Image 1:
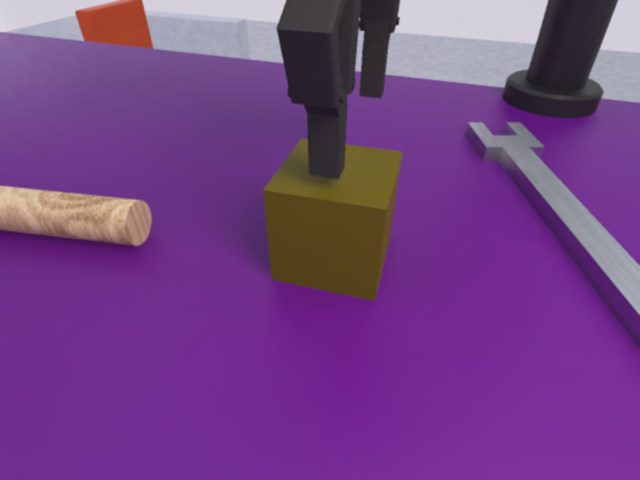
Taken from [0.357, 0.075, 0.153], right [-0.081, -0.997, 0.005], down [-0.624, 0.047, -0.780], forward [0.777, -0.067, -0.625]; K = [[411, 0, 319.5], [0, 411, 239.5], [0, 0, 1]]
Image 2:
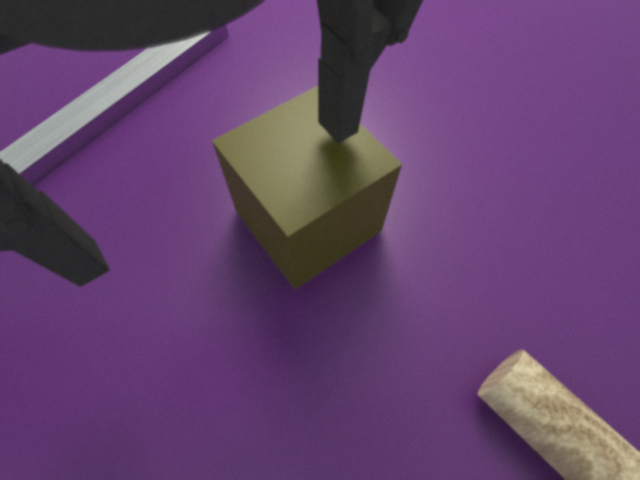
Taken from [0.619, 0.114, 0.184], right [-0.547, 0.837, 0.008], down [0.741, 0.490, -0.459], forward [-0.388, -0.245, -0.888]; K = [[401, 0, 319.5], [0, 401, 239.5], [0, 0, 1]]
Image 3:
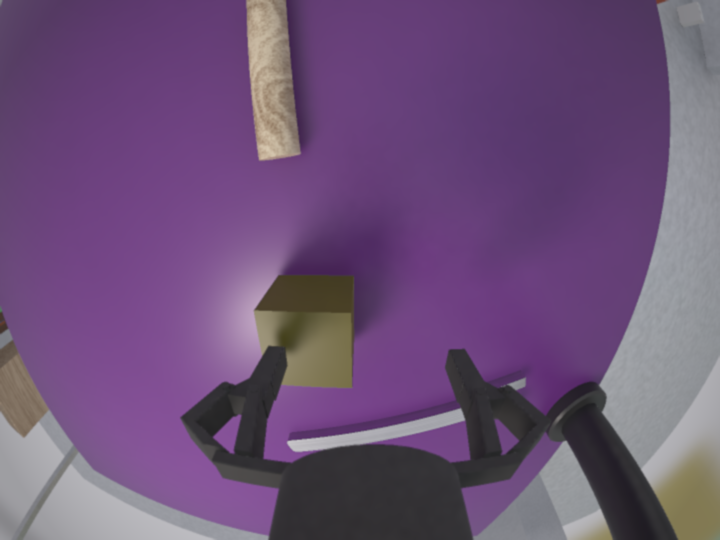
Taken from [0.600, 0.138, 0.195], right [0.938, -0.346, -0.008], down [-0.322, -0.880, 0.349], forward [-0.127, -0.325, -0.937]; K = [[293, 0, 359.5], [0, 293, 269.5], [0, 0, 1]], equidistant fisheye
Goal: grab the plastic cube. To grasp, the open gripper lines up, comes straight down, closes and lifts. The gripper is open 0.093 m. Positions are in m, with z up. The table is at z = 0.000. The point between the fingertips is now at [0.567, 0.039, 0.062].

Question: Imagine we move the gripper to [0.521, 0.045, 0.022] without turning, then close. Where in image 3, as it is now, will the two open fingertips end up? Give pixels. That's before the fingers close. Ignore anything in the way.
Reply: [242, 331] and [367, 337]

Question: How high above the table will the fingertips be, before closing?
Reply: 0.022 m

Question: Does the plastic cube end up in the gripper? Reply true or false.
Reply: true

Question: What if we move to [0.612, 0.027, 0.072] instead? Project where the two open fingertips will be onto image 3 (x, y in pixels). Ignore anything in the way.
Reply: [367, 364] and [523, 357]
